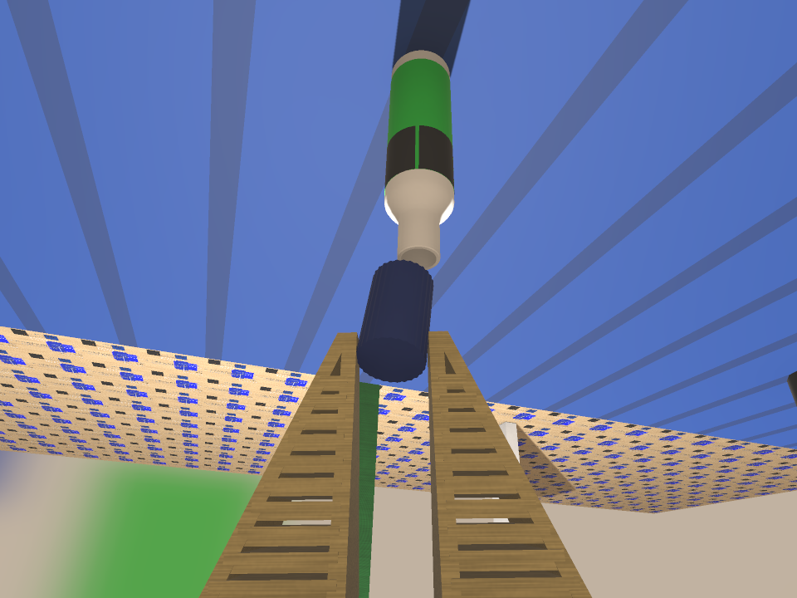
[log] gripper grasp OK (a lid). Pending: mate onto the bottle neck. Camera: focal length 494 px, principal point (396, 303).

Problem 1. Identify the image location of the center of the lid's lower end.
(403, 283)
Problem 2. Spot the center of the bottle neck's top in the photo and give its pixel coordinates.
(418, 259)
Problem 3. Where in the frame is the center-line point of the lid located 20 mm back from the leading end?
(392, 347)
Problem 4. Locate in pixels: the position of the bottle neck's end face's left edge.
(397, 258)
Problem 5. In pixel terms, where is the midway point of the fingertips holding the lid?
(393, 337)
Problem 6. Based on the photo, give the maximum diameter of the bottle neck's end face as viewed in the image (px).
43 px
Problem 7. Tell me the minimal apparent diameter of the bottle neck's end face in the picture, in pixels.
25 px
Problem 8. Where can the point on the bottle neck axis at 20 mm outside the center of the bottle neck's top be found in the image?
(417, 335)
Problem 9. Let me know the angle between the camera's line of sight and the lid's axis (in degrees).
43°
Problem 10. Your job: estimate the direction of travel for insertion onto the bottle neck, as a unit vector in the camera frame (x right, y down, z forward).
[0.03, -0.86, 0.51]
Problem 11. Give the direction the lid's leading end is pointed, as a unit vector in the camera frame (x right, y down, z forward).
[0.12, -0.70, 0.71]
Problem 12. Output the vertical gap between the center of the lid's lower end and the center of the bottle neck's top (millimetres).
4.0 mm
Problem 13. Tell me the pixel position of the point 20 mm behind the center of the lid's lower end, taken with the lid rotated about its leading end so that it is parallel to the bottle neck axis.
(400, 361)
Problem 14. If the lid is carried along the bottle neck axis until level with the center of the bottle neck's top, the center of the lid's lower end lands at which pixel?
(403, 269)
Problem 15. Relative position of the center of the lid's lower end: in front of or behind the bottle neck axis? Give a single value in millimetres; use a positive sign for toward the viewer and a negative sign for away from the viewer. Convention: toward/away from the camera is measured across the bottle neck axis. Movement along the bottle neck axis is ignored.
-4.3
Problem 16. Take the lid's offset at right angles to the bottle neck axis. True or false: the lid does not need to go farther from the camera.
True
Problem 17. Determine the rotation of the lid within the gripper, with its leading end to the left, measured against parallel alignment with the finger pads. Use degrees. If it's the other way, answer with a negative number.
-7
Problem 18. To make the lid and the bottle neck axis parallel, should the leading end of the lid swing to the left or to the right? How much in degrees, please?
Left, 5°
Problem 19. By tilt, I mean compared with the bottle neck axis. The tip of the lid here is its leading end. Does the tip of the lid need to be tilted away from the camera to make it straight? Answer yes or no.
no
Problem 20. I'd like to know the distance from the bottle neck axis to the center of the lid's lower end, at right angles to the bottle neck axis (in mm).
5.5 mm
